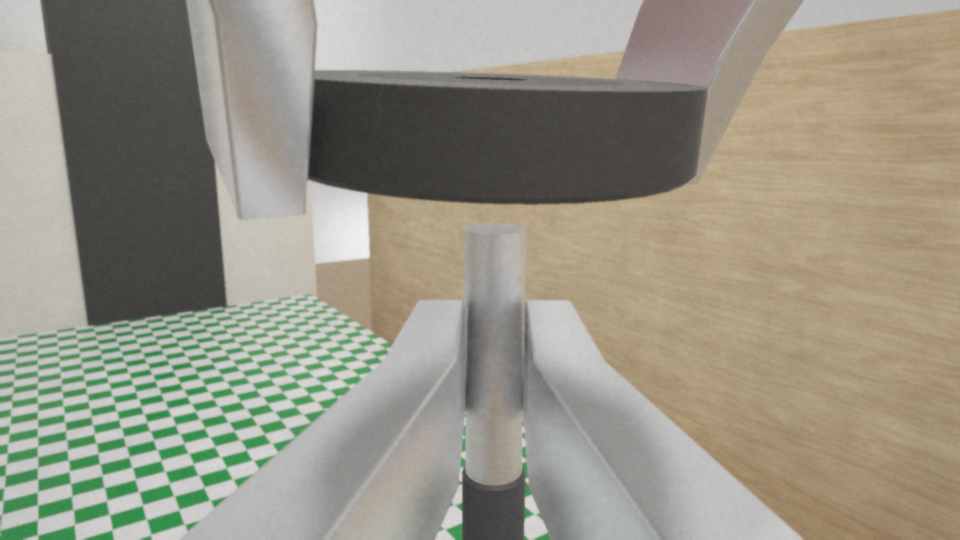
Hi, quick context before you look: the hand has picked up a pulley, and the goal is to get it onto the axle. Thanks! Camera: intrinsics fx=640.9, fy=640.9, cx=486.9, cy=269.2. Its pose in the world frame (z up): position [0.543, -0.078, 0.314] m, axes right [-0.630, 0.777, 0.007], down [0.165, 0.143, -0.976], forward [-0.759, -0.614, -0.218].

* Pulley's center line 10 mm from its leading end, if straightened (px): [488, 89]

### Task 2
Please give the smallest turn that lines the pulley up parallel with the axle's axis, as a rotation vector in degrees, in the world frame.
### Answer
[4, -2, 0]
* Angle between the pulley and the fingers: 19.6°

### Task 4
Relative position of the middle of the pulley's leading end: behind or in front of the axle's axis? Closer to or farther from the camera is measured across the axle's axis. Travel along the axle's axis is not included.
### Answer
In front

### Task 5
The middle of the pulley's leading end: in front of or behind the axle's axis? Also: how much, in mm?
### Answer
In front, 4.9 mm
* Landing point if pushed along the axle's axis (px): [488, 234]

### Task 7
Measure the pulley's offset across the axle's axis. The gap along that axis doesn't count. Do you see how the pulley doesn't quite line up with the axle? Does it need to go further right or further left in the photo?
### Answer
It needs to go further right.

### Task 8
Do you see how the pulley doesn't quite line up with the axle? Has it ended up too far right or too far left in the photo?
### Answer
It's ended up too far left.

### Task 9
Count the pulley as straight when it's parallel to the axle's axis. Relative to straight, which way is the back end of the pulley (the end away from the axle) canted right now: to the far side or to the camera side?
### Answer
Camera side

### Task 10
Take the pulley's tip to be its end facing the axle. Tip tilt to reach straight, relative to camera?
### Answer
4.4° toward the camera.
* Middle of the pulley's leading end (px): [488, 161]

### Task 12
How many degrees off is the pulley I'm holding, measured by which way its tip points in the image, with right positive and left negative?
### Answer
-1.8°

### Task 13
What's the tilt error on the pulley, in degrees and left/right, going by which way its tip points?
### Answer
1.8° left

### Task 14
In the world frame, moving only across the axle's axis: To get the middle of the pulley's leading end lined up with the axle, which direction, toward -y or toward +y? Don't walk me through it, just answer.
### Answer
-y

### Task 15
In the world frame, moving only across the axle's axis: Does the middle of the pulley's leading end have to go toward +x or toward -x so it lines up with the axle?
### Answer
-x
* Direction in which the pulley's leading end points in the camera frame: [-0.03, 0.95, 0.32]
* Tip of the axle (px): [495, 228]

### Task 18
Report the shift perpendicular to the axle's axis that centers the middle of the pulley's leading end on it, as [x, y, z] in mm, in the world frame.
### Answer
[-4.5, -2.2, 0.1]

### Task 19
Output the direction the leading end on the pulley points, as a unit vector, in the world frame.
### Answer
[-0.06, -0.08, -0.99]
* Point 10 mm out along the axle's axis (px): [495, 163]
